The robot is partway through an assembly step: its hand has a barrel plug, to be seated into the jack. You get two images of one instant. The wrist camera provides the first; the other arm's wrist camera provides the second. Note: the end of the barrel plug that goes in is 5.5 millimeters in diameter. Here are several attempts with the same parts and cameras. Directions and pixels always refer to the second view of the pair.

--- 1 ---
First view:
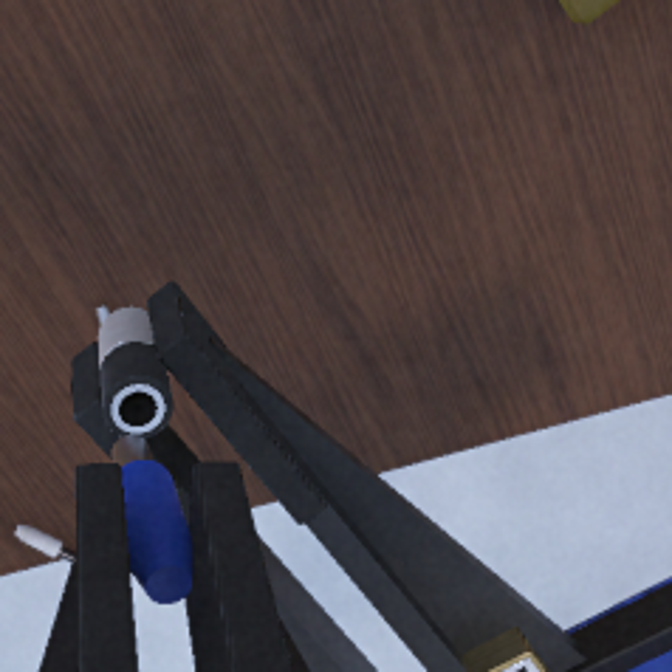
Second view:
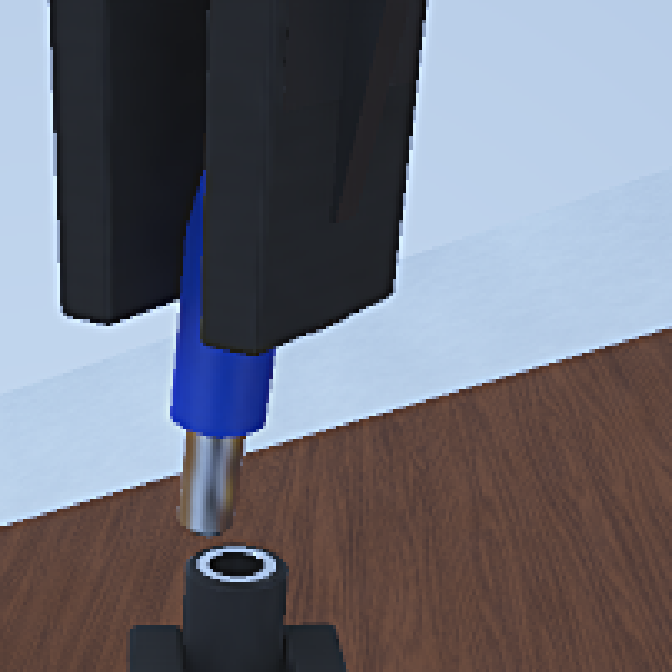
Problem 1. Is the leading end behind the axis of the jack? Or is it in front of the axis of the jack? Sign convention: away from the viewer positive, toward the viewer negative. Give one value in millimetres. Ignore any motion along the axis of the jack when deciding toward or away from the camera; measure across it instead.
-2.3
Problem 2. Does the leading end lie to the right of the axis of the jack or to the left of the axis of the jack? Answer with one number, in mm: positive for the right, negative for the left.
-3.2
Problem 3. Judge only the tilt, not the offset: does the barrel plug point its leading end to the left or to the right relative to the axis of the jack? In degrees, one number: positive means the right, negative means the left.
-4
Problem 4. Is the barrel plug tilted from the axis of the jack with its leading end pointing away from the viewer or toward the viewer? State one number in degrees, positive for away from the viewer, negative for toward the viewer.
3
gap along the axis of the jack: 5.0 mm

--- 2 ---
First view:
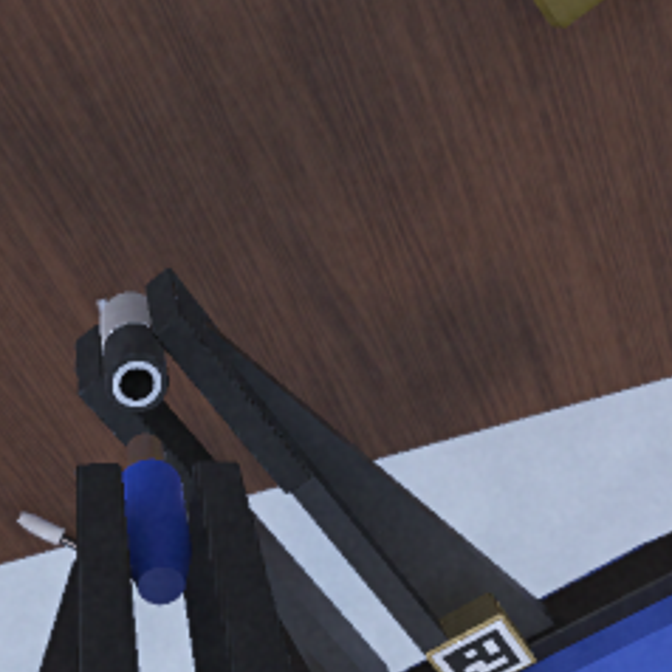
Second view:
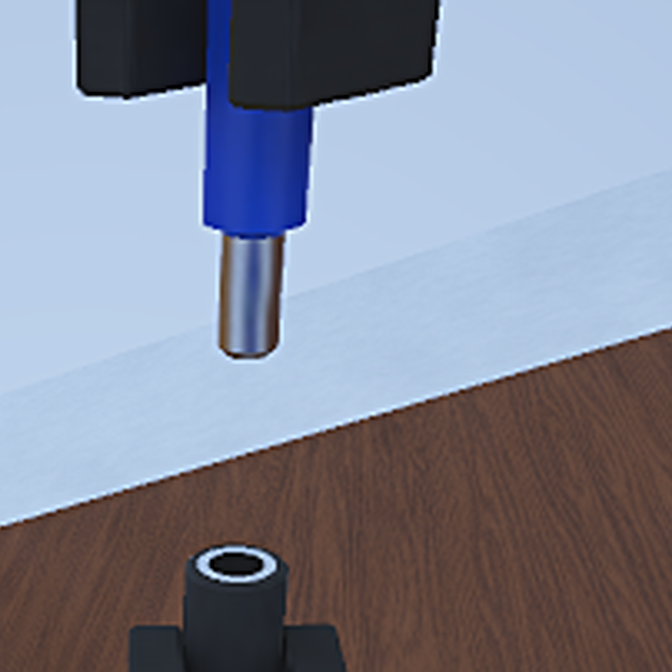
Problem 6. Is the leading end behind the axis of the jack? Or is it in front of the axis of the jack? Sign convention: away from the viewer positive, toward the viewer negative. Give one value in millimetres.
0.0
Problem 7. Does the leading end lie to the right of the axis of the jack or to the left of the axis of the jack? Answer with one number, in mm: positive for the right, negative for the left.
0.0
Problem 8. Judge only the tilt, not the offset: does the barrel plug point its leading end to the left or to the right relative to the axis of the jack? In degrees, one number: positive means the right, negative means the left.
0
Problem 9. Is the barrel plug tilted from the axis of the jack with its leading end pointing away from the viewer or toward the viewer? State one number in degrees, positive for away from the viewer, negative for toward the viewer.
0
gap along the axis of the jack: 20.8 mm

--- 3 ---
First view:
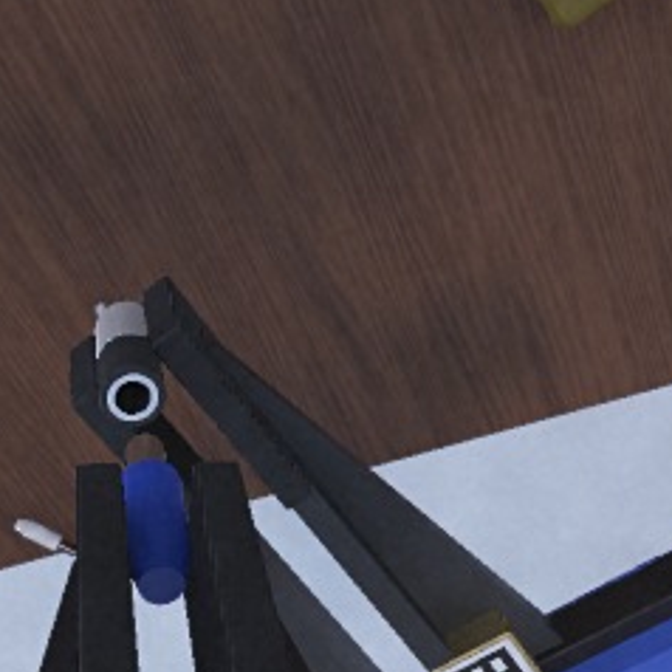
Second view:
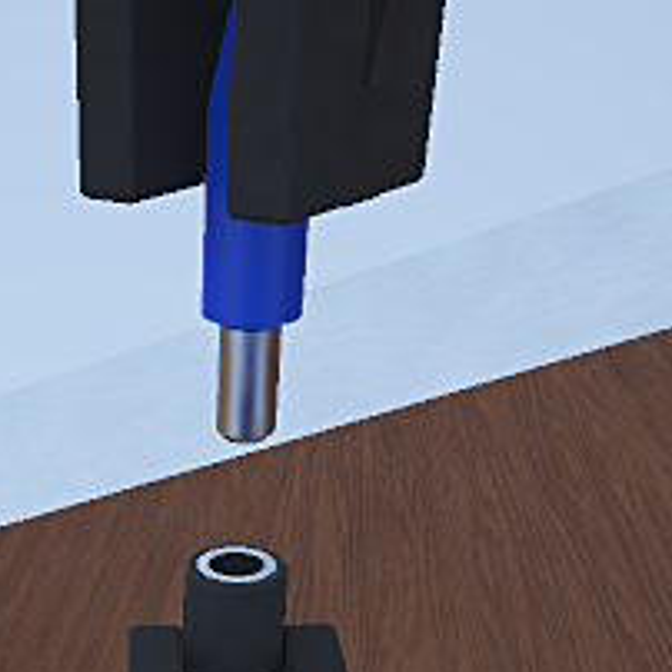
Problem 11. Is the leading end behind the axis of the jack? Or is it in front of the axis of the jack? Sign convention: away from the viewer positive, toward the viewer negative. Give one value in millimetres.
-1.5
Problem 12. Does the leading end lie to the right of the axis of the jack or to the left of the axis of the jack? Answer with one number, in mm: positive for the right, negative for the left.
0.2
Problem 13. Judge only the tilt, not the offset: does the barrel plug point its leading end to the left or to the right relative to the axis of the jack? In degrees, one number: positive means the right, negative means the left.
0
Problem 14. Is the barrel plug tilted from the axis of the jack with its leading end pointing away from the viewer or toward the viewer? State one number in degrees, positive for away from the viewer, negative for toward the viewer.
0
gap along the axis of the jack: 13.7 mm

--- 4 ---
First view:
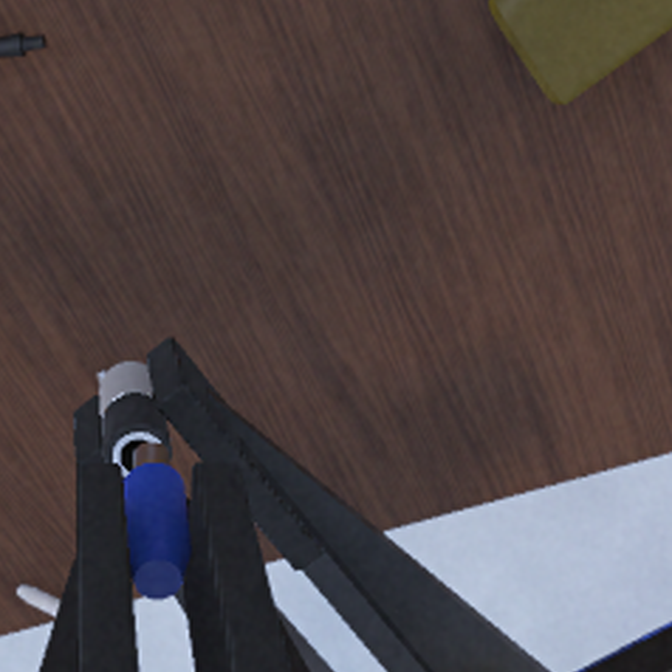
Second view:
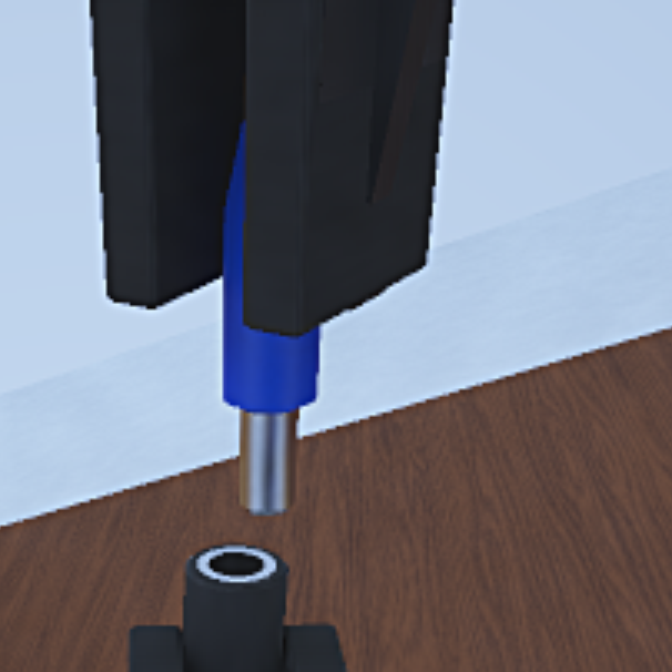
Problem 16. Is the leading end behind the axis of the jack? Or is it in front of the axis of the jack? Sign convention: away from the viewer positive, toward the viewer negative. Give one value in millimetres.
1.4
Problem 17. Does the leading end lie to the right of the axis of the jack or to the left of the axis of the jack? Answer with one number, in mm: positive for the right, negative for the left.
2.6
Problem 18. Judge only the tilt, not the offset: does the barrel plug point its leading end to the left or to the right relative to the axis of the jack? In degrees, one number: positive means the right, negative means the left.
2
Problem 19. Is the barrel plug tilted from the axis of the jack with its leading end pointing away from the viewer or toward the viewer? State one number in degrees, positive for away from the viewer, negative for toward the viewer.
-1
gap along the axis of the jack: 5.4 mm

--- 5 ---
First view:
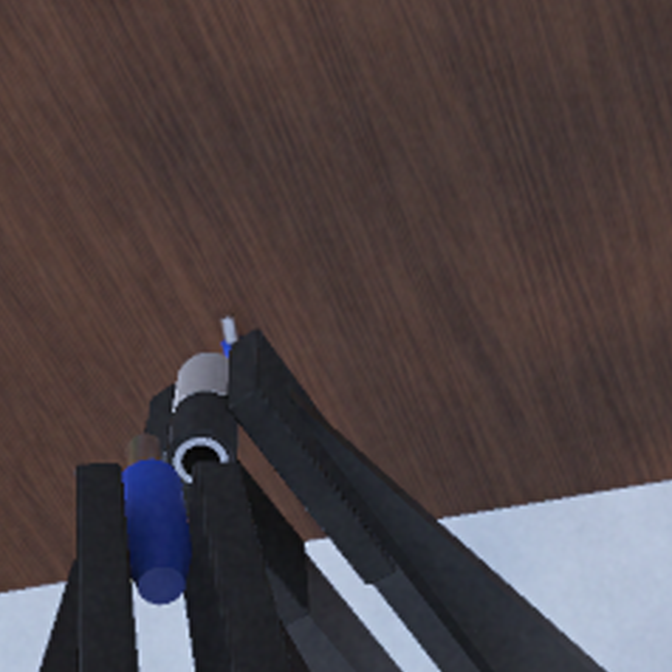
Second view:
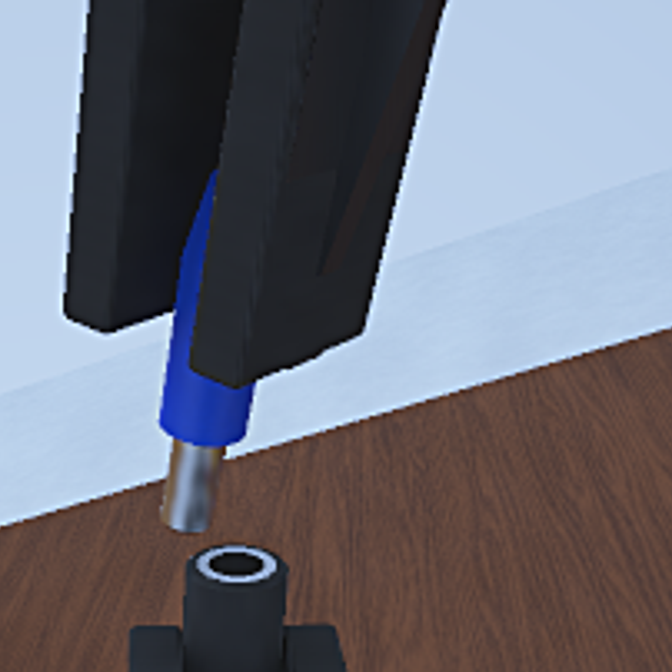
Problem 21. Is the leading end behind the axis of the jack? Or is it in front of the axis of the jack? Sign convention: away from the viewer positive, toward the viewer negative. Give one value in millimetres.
6.7
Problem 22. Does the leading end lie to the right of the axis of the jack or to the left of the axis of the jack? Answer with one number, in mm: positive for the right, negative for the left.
-5.3
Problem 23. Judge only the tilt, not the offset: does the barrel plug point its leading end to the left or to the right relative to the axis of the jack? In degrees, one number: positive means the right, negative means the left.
-8
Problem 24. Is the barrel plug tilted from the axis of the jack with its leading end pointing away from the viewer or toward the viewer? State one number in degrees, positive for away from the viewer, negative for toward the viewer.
4
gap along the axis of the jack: 1.1 mm

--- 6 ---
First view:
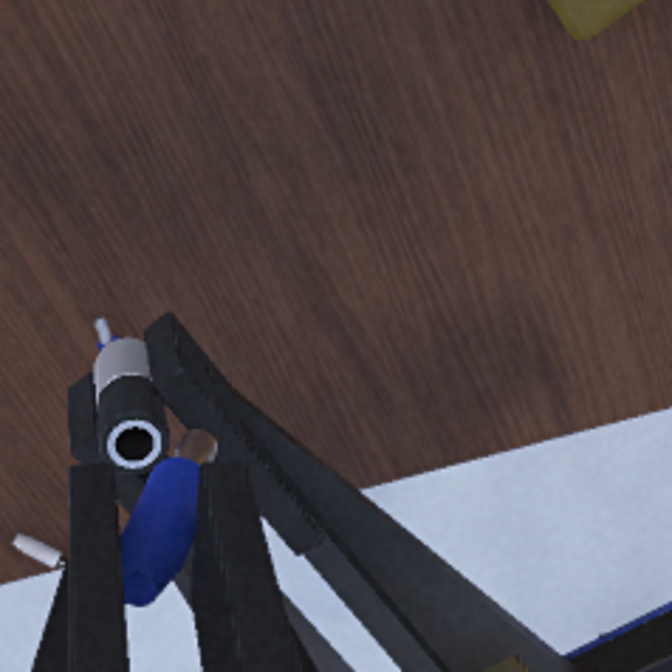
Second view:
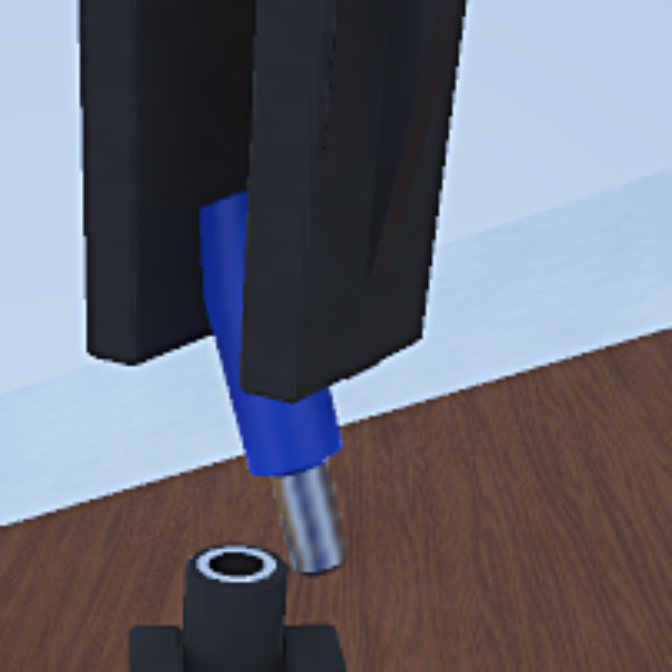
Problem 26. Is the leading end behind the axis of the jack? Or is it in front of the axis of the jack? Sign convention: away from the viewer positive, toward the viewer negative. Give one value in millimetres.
-4.0
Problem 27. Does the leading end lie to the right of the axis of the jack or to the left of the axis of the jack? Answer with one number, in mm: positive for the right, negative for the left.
8.4
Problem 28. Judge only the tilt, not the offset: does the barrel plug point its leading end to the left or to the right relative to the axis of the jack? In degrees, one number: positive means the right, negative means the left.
18
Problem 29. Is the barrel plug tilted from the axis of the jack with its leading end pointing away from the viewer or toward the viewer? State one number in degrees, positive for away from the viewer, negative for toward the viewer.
-7
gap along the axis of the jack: 1.9 mm
